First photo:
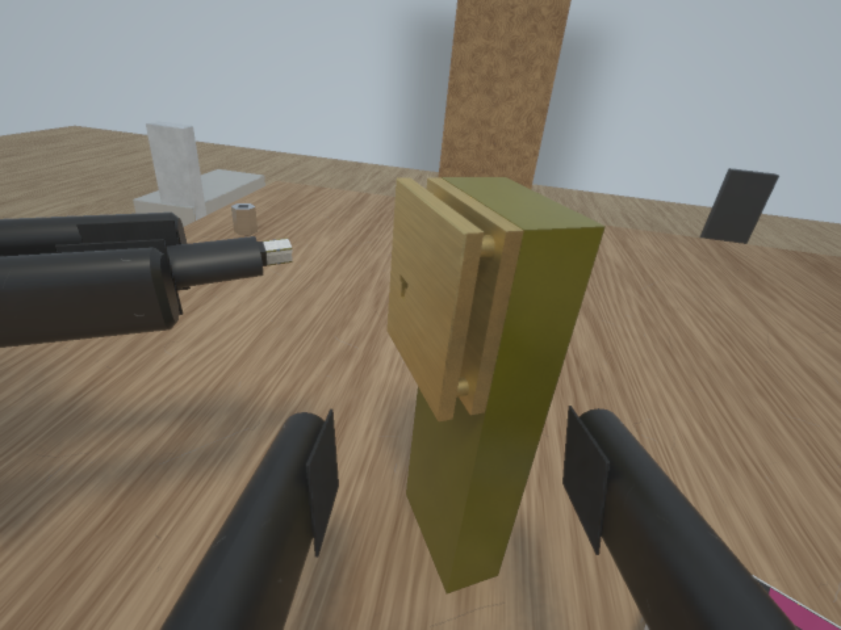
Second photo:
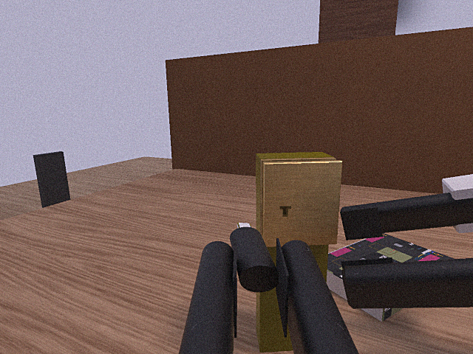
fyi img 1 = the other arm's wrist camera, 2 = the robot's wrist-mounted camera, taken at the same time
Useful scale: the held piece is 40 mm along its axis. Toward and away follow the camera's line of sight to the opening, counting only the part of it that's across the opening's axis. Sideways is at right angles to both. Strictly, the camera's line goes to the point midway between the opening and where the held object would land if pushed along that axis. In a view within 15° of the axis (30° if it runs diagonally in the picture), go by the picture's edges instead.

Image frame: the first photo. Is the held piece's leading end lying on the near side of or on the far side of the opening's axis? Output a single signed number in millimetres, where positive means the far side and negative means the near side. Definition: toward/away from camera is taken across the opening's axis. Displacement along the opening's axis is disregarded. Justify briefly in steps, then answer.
The first photo: tip at [290, 251], opening at [403, 289]
The second photo: tip at [242, 228], opening at [285, 211]
Let g be the gap along the axis, d the offset away from the first photo's camera, and s the offset downward in the first photo
s ≈ -13.6 mm
In the first photo it looks 33.9 mm out along the axis: 0.95 g + 0.32 d + 0.02 s = 33.9
In the second photo it looks -21.7 mm across the axis (right is positive): -0.99 d - 0.11 s = -21.7
Solving: g = 28.1 mm, d = 23.4 mm
Answer: 23.4

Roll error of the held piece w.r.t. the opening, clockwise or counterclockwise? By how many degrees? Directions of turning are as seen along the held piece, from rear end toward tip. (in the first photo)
Clockwise, 9°

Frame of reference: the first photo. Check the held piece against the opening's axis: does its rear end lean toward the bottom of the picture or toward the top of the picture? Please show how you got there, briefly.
Tip at [290, 251]
30 mm back along its center line: [184, 265]
If it were straight, that would be at [183, 257]
The difference has a component of 8.5 px toward the bottom of the picture
At about 3.52 px/mm, that's 8.5 / 3.52 = 2.4 mm
Its rear end leans asin(2.4 / 30) = 5° that way, so its tip points toward the top of the picture
Answer: Down

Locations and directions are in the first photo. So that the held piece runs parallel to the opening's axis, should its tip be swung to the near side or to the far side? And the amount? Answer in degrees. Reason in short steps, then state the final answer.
If it were straight, the held piece would be seen about 85° from end-on
It's seen about 82° from end-on
Its rear end leans 85 - 82 = 3° to the near side, so its tip points to the far side
Answer: Near side, 3°
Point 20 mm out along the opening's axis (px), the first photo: [334, 295]
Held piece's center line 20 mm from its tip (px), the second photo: [249, 249]
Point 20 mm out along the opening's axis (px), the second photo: [293, 224]
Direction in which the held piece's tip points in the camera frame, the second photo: [-0.13, -0.28, 0.95]
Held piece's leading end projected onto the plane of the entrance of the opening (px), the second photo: [238, 209]
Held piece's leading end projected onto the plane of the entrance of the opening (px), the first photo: [377, 246]

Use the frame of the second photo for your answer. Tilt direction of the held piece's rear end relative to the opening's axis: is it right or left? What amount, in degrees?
Right, 3°

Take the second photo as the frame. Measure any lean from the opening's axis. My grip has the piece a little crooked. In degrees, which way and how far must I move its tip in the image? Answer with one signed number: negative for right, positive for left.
-3°
